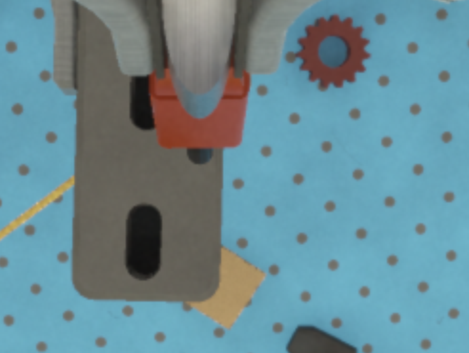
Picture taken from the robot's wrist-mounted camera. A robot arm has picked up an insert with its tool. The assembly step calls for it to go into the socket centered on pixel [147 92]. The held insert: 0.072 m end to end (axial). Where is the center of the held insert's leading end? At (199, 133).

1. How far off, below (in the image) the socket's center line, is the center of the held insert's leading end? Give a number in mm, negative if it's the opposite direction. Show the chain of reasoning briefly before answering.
Leading end at (199, 133), socket at (147, 92)
Gap along the axis ≈ 15.4 mm
Pushed straight in, it lands at (198, 139)
Its miss has a component of 46.7 px toward the bottom of the picture
Scale that way ≈ 3.93 px/mm
Offset = 46.7 / 3.93 = 11.9 mm
So: 11.9
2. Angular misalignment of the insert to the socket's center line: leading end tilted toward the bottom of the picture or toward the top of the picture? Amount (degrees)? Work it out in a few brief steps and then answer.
Leading end at (199, 133)
50 mm back along its center line: (199, 50)
If it were straight, that would be at (206, 106)
The difference has a component of 56.8 px toward the top of the picture
At about 5.48 px/mm, that's 56.8 / 5.48 = 10.4 mm
Its tail end leans asin(10.4 / 50) = 12° that way, so its leading end points toward the bottom of the picture
So: 12° down
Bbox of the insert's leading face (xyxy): [188, 105, 211, 162]
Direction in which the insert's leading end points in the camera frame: [0.00, 0.24, 0.97]
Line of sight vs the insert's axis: 18°
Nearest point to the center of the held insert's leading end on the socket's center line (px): (145, 83)
